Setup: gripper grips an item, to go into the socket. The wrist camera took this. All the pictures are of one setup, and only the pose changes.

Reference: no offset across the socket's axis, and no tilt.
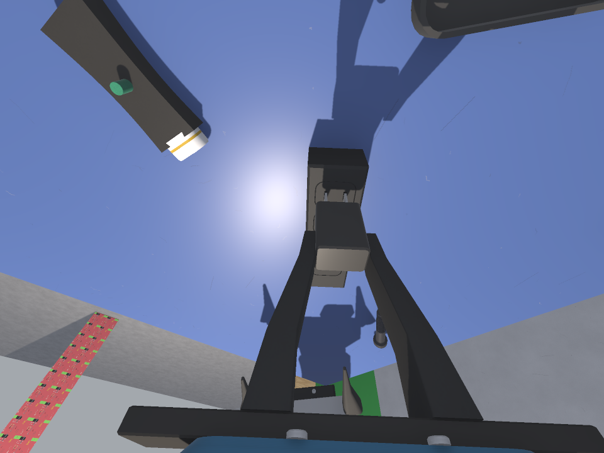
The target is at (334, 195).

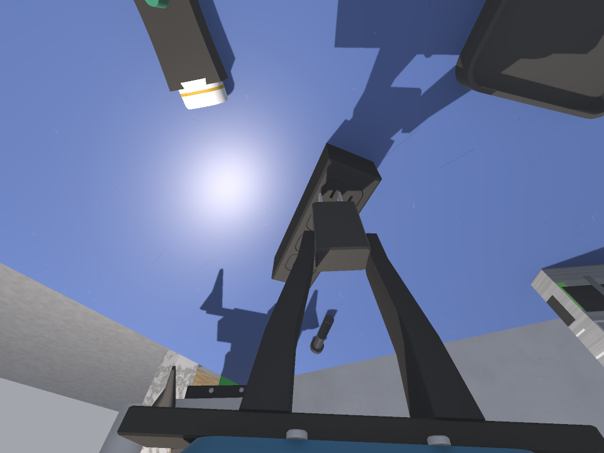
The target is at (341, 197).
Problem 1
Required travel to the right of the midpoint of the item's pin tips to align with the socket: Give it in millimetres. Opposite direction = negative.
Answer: +7.7
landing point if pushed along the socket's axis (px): (329, 194)

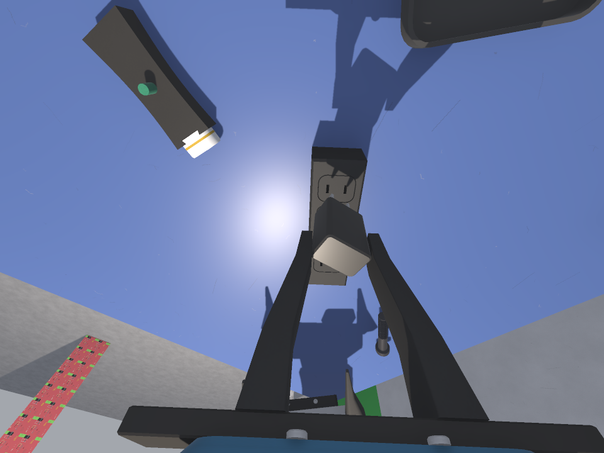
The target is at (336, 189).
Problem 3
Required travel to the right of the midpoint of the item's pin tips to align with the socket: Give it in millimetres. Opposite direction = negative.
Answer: +0.5
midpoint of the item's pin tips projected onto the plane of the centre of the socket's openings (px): (336, 192)
